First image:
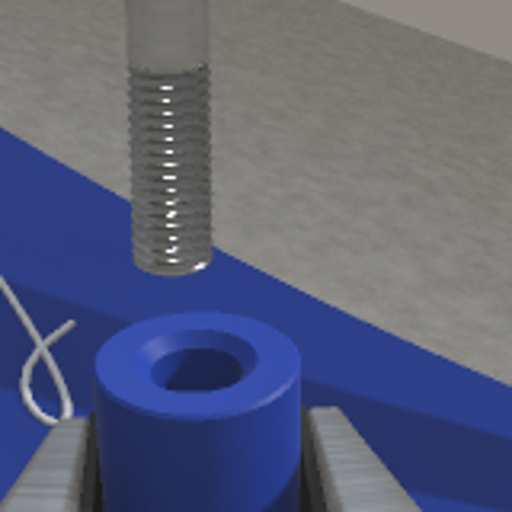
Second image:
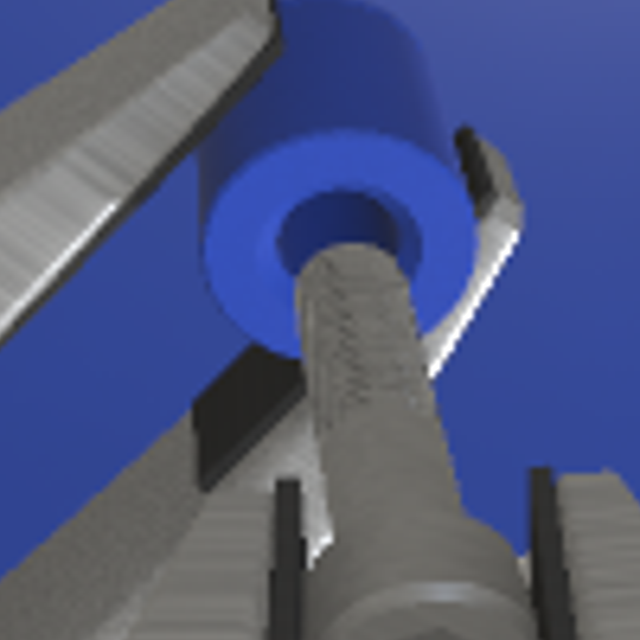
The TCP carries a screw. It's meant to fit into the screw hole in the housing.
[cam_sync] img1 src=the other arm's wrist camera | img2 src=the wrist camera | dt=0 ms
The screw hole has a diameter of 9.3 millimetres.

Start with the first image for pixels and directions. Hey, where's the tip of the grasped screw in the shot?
[172, 259]
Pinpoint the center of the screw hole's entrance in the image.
[196, 359]
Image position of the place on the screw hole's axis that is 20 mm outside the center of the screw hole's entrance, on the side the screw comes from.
[189, 184]
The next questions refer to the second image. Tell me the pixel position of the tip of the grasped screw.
[350, 288]
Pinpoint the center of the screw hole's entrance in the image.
[339, 252]
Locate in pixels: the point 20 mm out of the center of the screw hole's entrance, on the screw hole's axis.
[361, 389]
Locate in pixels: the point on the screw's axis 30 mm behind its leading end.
[399, 534]
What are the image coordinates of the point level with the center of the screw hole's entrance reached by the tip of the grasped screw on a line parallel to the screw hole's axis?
[339, 219]
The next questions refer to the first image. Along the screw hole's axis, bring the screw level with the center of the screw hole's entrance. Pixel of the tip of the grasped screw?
[176, 349]
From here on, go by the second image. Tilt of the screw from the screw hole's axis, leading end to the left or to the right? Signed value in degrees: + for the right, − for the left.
-1
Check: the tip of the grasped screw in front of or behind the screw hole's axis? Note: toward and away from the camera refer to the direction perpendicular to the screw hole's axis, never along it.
in front
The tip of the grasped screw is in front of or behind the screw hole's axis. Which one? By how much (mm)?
in front, 3 mm
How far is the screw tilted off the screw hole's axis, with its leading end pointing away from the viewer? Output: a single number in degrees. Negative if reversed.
-1
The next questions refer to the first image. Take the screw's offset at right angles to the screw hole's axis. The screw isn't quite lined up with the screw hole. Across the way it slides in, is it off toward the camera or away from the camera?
away
